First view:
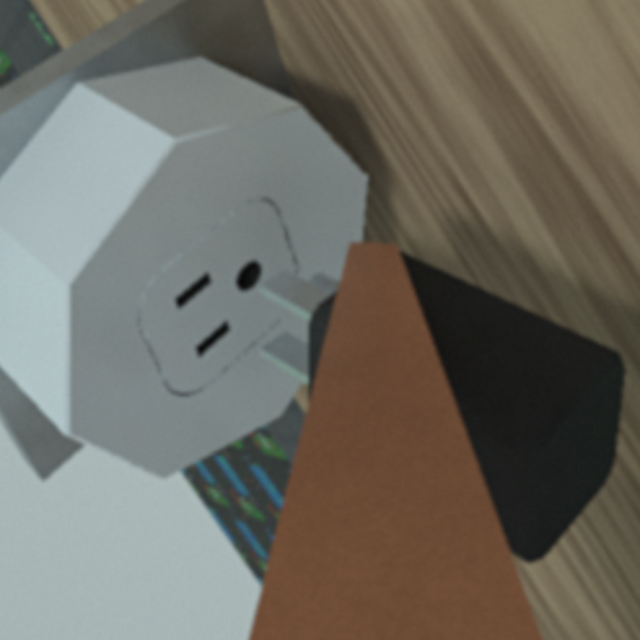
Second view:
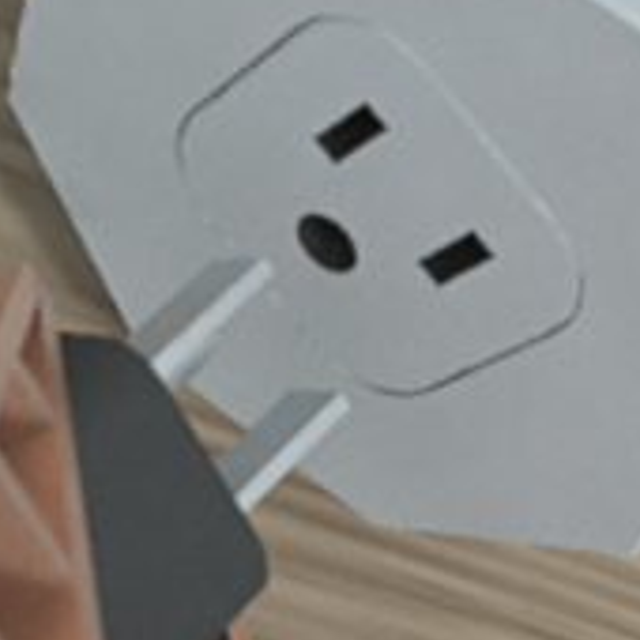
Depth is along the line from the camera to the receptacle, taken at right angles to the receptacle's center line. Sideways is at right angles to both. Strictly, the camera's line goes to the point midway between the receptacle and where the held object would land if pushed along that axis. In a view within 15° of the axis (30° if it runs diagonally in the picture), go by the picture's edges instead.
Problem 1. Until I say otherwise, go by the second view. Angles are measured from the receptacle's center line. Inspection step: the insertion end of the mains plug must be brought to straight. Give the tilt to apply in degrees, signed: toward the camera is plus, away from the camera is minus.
-5°
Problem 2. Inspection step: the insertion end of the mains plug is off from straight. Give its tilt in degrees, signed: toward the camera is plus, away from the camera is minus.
5°
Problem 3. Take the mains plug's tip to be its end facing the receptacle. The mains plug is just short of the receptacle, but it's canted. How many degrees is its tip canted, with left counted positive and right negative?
-2°
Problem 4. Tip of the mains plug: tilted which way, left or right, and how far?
2° to the right
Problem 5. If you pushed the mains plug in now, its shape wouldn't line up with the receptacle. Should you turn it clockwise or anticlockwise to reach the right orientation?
Turn it anticlockwise.
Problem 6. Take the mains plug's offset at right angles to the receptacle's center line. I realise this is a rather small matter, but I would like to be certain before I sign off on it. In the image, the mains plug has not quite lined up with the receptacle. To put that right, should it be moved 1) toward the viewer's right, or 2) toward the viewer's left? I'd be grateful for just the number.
1
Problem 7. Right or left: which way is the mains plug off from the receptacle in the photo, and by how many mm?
Left, 0.8 mm
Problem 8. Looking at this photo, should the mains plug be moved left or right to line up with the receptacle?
It should be moved right.
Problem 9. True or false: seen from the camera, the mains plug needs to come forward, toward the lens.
True
